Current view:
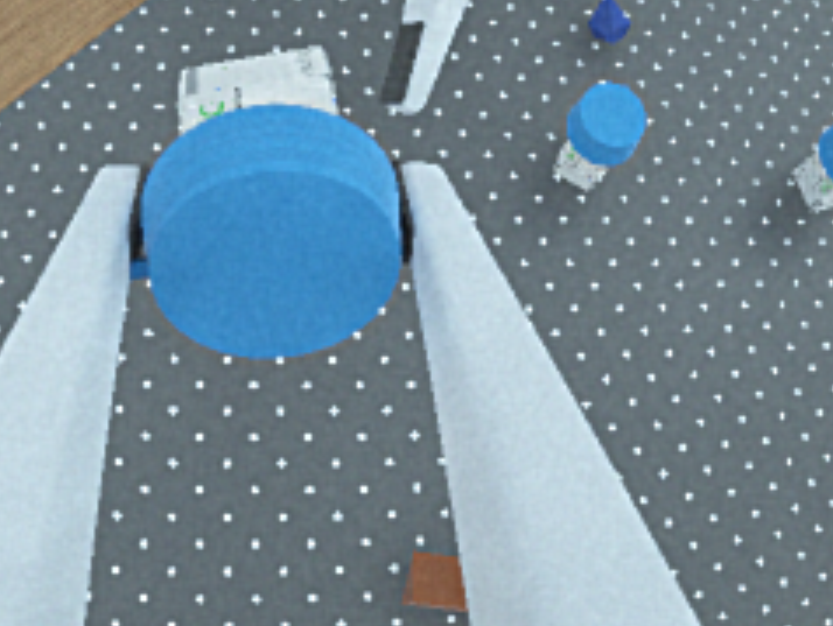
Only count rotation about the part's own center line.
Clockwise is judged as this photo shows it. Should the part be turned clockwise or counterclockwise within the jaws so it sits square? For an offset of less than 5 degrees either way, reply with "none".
clockwise

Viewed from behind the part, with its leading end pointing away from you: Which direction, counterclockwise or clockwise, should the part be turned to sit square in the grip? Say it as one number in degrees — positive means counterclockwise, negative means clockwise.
-8.9

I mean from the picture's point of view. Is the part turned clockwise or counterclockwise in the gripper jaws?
counterclockwise

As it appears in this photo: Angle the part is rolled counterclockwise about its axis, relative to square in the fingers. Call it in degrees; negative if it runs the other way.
+8.9

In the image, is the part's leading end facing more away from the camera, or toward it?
away
